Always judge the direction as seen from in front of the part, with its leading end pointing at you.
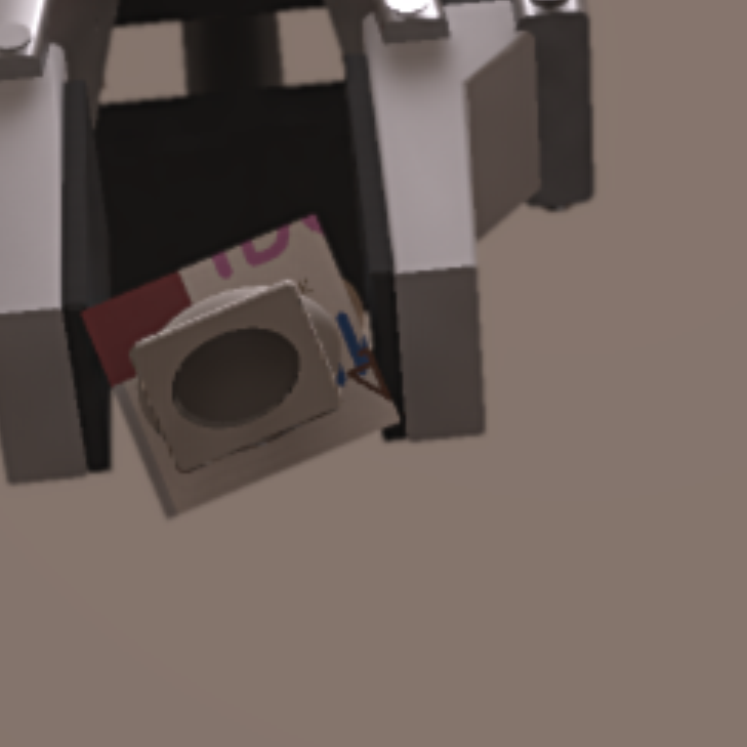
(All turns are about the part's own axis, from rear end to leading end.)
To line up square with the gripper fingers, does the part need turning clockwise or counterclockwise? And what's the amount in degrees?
17 degrees clockwise
